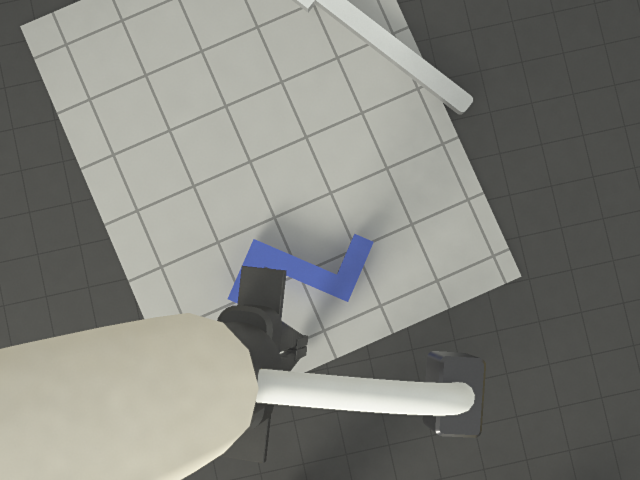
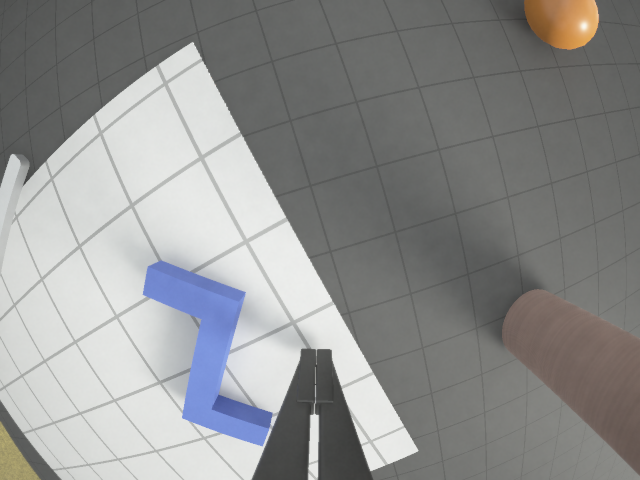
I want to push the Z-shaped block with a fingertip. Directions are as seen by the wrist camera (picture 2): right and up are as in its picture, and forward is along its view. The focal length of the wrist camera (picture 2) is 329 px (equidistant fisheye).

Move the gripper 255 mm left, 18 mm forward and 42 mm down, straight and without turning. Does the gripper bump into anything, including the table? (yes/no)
yes
